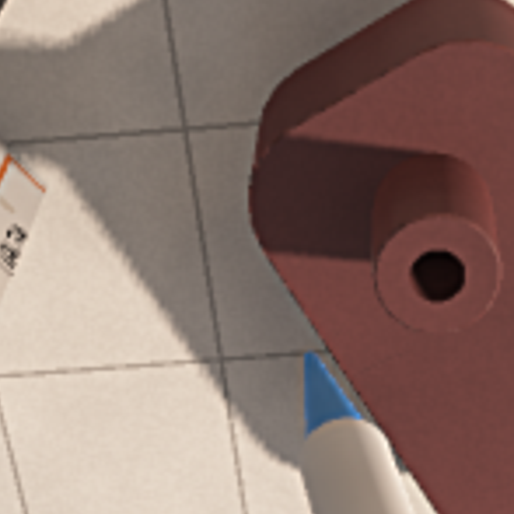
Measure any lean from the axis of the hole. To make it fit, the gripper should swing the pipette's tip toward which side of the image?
Right
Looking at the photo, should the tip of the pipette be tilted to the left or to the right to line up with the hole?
To the right.
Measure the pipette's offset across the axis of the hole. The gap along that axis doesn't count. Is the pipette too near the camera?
Yes
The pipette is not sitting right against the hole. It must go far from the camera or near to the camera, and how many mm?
Far from the camera, by 12.2 mm.
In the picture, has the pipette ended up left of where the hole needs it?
Yes
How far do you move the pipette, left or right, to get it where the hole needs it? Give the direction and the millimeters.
14.1 mm right
